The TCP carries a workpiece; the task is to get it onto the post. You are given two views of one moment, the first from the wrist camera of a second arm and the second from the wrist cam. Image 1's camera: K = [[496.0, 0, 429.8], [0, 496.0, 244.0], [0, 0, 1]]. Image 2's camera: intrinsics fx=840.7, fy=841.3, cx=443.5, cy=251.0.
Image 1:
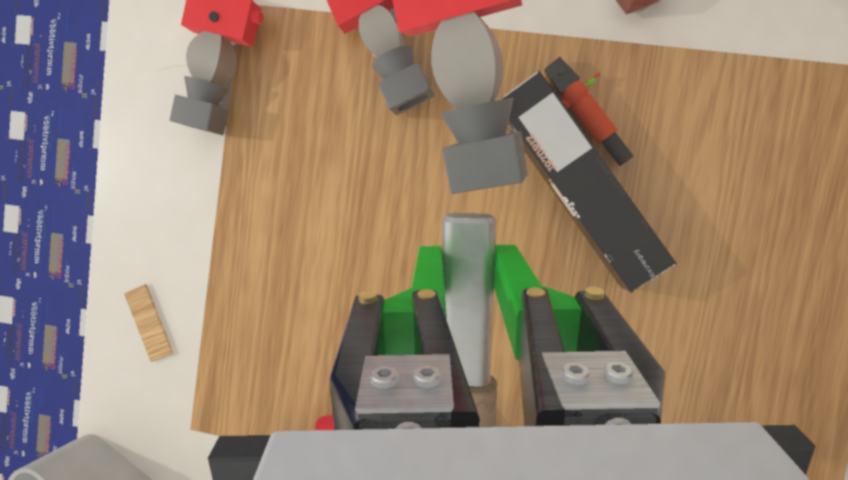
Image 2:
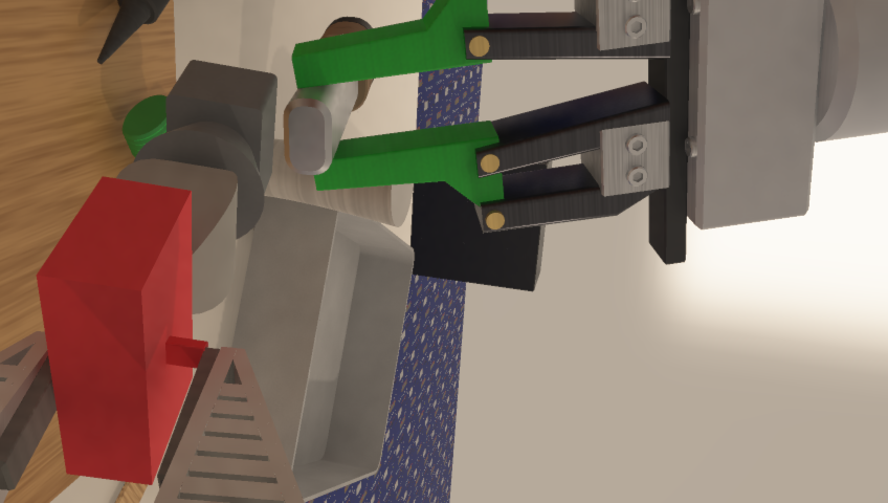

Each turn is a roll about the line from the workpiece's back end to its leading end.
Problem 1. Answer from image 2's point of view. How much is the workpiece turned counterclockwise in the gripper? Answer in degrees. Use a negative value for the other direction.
-5
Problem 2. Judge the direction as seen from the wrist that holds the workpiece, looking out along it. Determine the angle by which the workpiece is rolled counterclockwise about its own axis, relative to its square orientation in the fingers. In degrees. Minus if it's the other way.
-5
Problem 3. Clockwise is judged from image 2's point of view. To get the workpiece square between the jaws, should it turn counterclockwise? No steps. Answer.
Yes
